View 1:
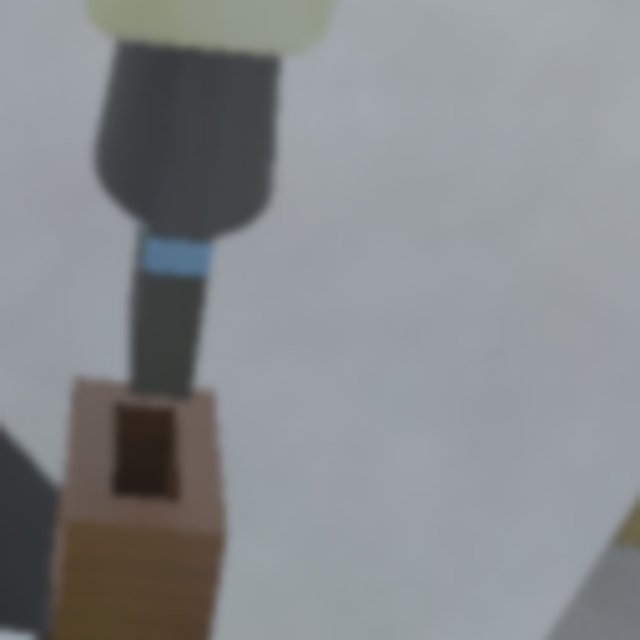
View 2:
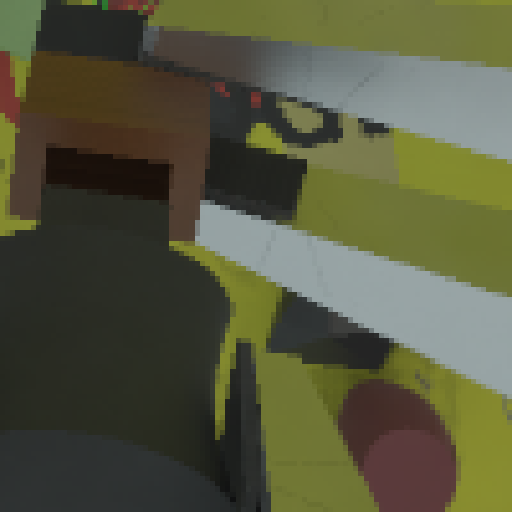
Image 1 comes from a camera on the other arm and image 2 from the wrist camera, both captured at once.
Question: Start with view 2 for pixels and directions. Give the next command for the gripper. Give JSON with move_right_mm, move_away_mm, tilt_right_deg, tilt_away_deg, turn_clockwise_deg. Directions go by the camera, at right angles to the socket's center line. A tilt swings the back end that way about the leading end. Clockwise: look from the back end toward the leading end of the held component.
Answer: {"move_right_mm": 0.0, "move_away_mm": 0.0, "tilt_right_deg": 0, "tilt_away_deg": 0, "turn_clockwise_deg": 0}
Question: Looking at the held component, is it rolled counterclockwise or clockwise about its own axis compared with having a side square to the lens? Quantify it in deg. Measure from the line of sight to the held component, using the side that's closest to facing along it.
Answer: Clockwise, 2.2°
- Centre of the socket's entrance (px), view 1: [145, 450]
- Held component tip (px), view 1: [157, 357]
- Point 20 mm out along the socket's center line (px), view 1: [179, 190]
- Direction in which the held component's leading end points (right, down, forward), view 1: [-0.09, 0.92, 0.38]
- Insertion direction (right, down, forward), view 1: [-0.09, 0.92, 0.38]
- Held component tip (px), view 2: [103, 214]
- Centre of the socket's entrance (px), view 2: [107, 177]
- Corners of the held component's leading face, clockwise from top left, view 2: [46, 185], [167, 202], [160, 243], [41, 226]
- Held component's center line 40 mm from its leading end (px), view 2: [78, 486]
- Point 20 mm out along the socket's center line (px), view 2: [97, 283]
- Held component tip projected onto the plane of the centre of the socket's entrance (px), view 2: [107, 177]
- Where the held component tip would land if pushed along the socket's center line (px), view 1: [145, 450]
